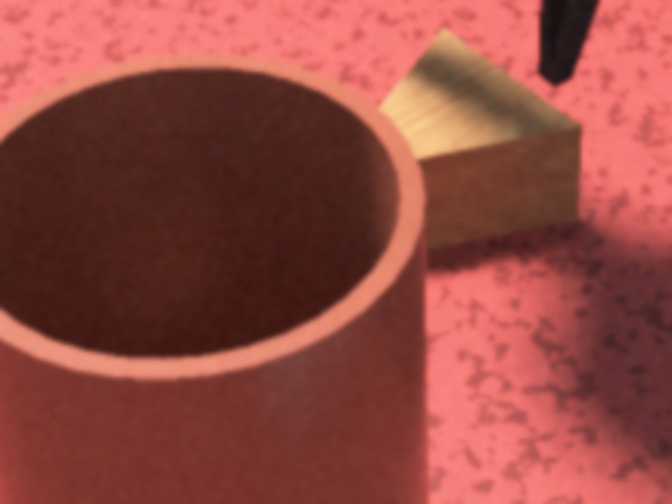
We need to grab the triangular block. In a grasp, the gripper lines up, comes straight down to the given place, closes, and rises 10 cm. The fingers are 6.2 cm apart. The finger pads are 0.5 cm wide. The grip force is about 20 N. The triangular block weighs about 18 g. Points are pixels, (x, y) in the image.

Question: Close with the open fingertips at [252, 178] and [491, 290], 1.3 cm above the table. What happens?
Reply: It's held firmly, and lifts cleanly.
